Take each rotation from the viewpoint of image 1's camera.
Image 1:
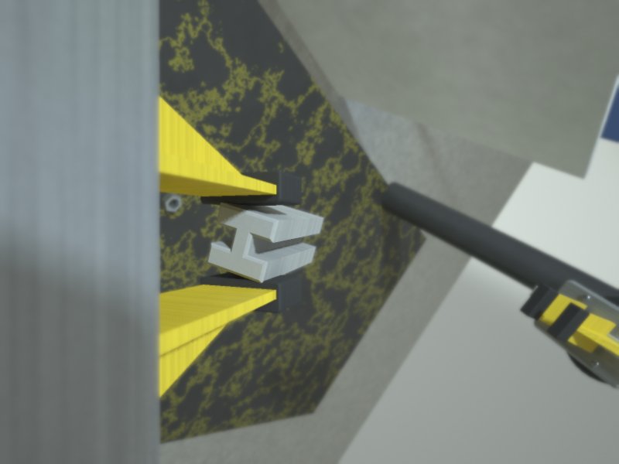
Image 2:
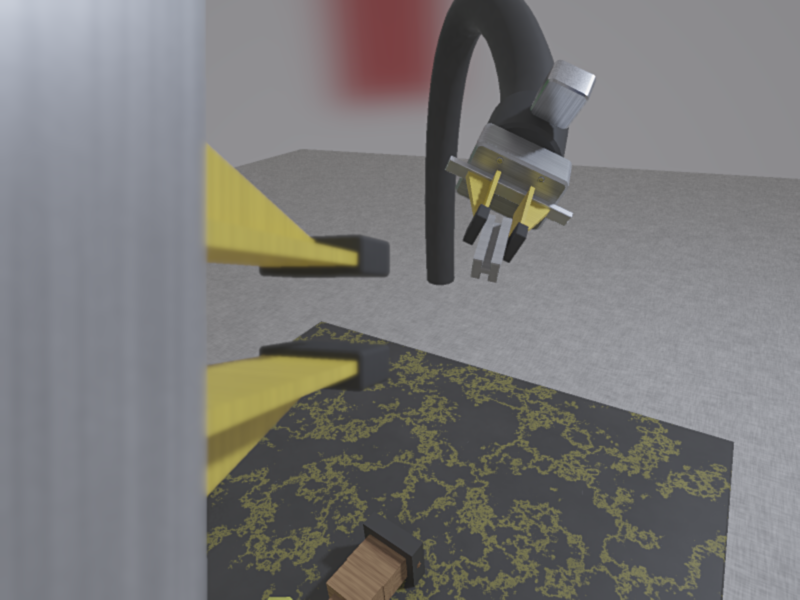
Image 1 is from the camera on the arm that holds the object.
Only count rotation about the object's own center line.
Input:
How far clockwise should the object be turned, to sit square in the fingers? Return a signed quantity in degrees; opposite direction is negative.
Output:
-16.1

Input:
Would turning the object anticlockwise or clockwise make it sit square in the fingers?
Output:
anticlockwise

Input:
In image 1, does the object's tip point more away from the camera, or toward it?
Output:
away
